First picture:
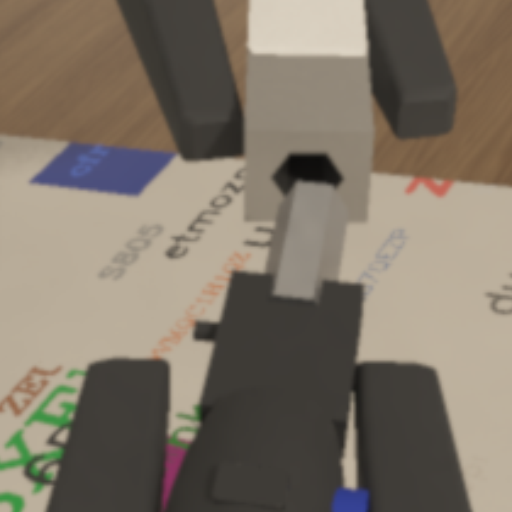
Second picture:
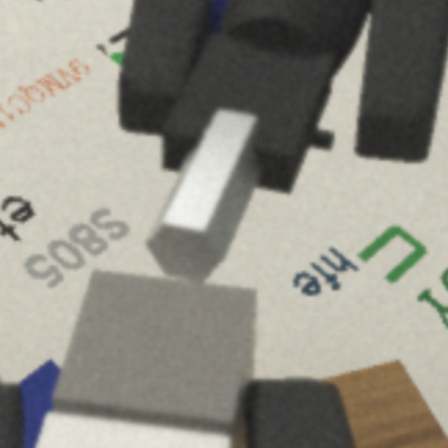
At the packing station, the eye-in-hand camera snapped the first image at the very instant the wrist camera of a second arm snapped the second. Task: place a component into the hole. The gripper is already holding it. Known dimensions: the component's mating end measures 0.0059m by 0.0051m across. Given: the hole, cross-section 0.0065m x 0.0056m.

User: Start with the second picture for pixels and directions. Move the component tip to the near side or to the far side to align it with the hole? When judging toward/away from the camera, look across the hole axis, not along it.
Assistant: far side

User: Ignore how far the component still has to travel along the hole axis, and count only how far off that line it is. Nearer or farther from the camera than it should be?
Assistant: nearer

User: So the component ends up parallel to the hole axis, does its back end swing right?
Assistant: no

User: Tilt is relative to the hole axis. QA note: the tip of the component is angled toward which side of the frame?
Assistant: Left
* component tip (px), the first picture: [314, 206]
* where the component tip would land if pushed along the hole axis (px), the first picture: [313, 160]
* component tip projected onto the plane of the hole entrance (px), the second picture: [168, 313]
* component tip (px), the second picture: [183, 253]
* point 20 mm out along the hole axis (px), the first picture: [310, 342]
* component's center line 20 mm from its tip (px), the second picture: [257, 94]
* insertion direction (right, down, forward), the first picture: [-0.01, -0.60, 0.80]
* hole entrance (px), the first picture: [307, 178]

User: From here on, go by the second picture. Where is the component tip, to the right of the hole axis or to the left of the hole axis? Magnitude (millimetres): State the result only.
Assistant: 1 mm left
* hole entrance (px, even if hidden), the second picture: [174, 334]

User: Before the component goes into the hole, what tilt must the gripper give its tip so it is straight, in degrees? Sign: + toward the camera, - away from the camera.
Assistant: +2°

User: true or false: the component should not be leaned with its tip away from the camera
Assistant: true
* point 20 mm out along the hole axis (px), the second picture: [217, 156]

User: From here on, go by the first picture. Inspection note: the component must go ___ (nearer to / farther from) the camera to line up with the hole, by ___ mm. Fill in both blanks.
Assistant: Farther from, 2 mm

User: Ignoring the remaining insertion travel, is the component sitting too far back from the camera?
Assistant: No.

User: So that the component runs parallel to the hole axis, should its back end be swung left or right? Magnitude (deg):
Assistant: 8° right

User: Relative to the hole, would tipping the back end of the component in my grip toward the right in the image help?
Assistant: Yes

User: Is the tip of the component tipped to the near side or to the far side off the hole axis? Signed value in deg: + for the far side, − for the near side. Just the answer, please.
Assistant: 1
